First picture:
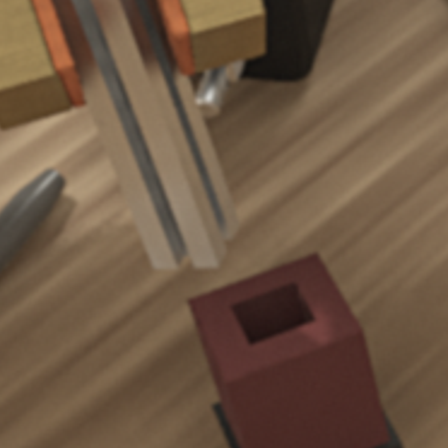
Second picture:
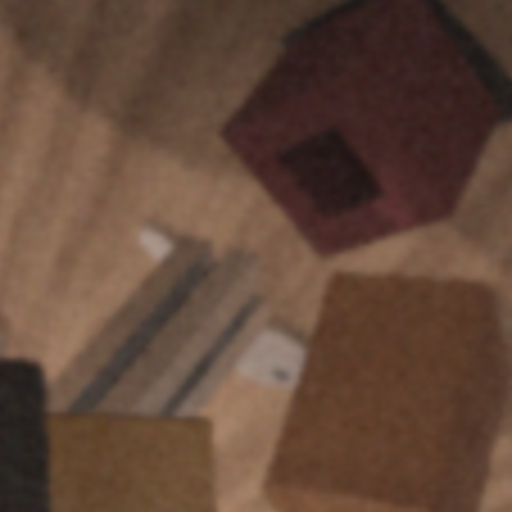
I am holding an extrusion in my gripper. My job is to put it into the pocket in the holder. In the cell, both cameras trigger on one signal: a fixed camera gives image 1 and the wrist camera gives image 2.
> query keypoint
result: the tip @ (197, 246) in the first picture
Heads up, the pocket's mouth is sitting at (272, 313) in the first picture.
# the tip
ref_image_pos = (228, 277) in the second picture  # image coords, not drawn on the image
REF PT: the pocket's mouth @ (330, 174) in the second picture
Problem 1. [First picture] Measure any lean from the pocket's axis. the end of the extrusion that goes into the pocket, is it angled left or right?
right

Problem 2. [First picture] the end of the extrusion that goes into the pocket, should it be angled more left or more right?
left

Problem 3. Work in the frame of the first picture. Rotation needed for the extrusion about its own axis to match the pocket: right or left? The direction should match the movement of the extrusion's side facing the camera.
Right

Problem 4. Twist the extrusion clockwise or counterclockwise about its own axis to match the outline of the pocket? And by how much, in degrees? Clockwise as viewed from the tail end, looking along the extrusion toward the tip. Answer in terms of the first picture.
Counterclockwise, 34°

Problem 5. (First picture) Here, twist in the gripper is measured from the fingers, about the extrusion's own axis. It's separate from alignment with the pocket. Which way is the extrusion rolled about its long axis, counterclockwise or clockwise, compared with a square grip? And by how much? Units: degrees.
Clockwise, 31°

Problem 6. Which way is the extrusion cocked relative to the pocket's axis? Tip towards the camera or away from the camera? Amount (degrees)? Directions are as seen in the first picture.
Towards, 3°
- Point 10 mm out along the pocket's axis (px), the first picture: (258, 262)
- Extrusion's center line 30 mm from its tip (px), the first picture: (129, 66)
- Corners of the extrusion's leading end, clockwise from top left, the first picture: (177, 226), (240, 223), (219, 267), (154, 269)
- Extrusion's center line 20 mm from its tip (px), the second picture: (131, 393)
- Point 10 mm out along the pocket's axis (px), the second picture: (297, 224)
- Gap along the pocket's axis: 16.4 mm
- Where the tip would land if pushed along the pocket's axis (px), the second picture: (286, 193)
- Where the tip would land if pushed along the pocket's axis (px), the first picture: (224, 331)
